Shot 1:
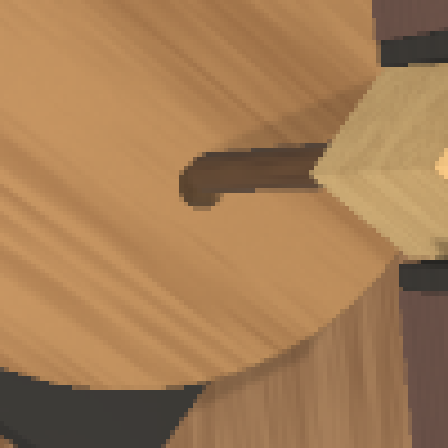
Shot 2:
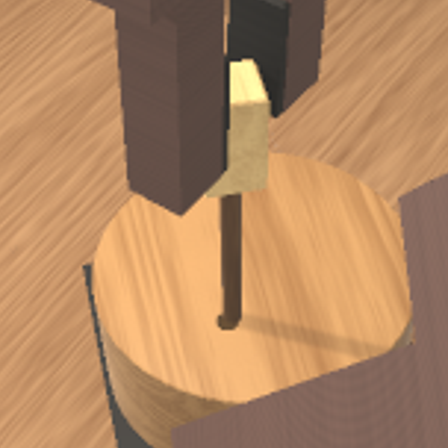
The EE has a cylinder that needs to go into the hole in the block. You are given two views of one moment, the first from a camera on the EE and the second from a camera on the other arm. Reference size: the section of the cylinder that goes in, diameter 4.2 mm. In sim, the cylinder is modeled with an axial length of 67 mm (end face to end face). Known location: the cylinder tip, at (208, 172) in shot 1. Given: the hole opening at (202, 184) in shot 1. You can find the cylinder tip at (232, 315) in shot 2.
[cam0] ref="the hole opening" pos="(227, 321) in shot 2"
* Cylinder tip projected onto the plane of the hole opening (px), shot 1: (204, 173)
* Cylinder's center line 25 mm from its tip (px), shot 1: (302, 167)

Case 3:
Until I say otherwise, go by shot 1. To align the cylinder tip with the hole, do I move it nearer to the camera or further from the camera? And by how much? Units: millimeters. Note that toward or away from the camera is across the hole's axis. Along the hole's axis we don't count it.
0.3 mm nearer
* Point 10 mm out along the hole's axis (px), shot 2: (226, 292)
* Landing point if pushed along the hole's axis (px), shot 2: (232, 318)
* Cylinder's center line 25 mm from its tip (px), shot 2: (231, 240)

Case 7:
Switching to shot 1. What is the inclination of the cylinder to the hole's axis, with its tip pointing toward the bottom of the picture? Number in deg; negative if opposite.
0
